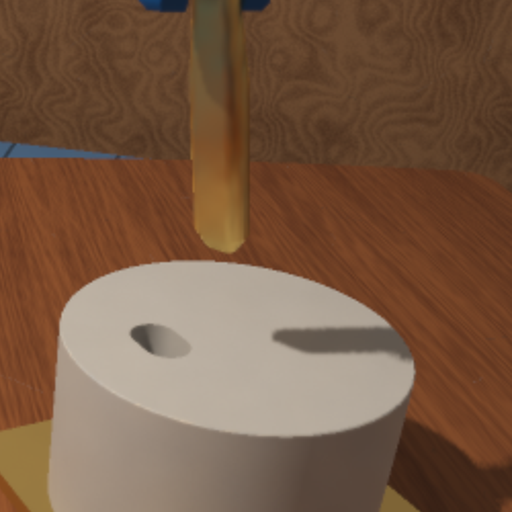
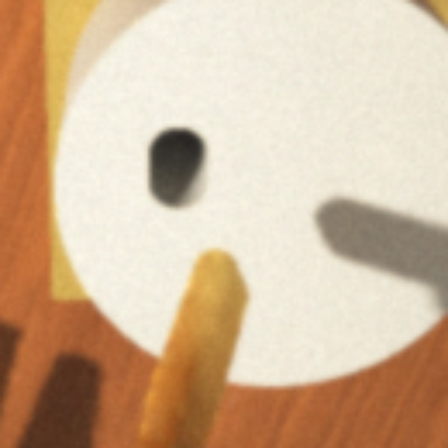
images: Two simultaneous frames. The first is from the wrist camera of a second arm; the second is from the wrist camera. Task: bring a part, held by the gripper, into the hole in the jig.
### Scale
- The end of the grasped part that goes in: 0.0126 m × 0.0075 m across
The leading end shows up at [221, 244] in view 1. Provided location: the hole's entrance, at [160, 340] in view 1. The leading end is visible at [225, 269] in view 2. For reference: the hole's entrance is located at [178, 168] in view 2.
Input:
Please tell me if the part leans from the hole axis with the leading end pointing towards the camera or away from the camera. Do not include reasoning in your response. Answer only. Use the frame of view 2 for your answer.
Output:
Towards

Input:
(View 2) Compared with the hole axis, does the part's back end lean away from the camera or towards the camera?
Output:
Away
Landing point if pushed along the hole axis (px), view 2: [217, 207]
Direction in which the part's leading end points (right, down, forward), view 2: [0.21, -0.46, 0.86]
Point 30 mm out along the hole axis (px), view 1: [175, 217]
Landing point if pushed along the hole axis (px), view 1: [206, 350]
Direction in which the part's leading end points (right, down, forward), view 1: [0.10, 0.77, 0.63]
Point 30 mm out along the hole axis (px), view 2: [183, 237]

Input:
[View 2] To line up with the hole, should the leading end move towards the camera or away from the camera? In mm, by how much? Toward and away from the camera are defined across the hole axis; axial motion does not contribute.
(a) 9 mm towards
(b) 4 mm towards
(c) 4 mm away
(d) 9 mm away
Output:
a

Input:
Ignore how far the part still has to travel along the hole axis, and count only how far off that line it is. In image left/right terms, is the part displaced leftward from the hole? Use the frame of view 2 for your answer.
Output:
No

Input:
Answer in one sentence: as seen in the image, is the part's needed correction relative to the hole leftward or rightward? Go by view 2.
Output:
Its needed correction is leftward.

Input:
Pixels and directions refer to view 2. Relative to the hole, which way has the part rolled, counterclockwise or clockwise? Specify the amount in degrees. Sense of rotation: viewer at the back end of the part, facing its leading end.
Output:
23° counterclockwise

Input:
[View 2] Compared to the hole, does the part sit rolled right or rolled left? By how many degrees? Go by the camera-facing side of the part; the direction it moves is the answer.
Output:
23° left

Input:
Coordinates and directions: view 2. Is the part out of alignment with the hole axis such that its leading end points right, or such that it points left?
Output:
Right

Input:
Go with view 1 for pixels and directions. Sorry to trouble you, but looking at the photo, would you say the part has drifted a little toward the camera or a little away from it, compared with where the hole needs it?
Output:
toward

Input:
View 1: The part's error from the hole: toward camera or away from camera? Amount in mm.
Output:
Toward camera, 2 mm.
